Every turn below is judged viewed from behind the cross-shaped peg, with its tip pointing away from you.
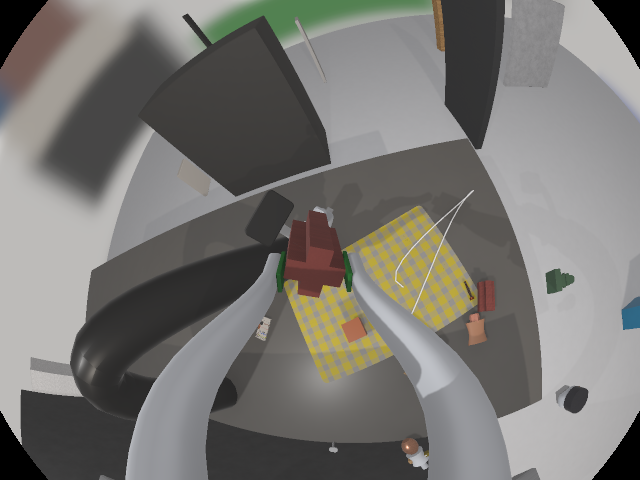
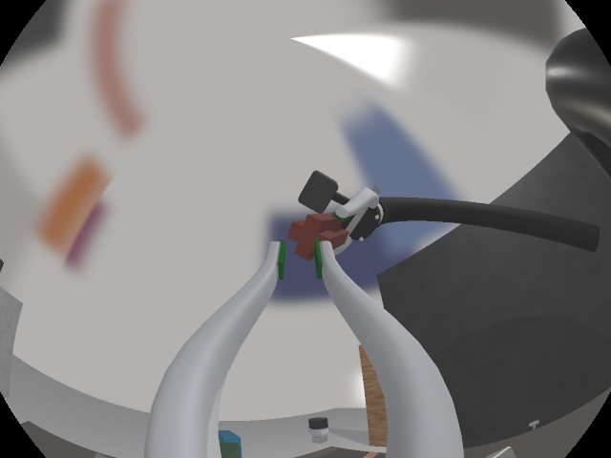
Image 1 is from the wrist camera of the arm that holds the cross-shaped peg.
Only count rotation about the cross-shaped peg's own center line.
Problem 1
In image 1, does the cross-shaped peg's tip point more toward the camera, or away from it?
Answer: away
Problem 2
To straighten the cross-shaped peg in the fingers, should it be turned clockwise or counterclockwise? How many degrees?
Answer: counterclockwise, 14 degrees
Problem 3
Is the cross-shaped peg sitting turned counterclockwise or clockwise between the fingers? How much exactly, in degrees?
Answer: clockwise, 14 degrees
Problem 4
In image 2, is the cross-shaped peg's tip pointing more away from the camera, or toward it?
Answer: toward
